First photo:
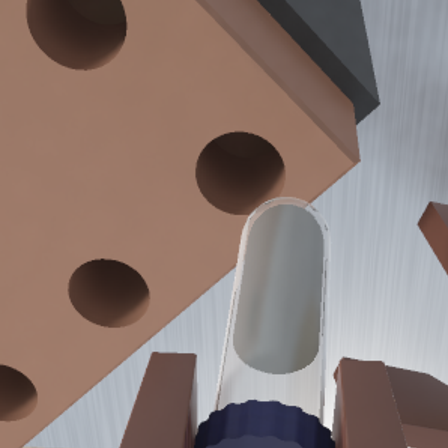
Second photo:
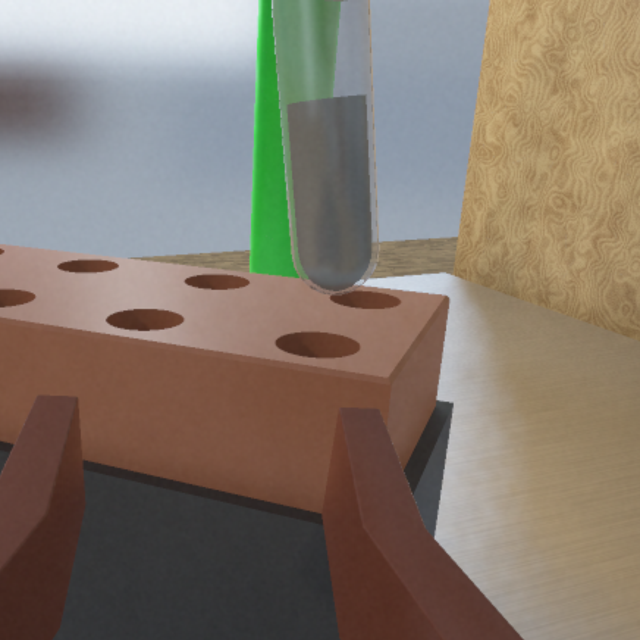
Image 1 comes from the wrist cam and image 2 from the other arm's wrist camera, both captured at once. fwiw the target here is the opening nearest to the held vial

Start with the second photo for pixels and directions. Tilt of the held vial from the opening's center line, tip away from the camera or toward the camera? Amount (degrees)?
1 deg away
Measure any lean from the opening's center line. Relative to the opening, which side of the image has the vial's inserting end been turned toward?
Right
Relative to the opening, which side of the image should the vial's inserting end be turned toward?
Left
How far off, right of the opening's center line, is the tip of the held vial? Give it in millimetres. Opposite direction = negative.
+3.5
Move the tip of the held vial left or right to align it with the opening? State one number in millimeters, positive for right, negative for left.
-3.5
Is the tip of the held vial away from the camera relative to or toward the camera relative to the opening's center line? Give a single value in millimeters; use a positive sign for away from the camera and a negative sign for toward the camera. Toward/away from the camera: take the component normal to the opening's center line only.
-10.1
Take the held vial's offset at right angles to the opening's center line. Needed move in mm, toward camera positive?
-10.1 mm
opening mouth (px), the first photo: [240, 174]
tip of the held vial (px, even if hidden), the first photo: [288, 216]
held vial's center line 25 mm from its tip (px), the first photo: [280, 297]
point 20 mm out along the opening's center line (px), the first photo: [235, 219]
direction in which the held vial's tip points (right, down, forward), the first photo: [0.07, -0.71, 0.70]
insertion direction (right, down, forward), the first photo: [0.02, -0.61, 0.79]
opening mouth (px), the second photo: [317, 344]
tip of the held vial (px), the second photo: [337, 292]
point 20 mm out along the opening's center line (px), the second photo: [323, 255]
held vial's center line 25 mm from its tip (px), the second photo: [330, 167]
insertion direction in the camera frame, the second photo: [-0.02, 0.92, 0.39]
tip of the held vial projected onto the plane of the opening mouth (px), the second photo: [332, 359]
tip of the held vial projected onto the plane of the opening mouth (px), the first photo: [289, 184]
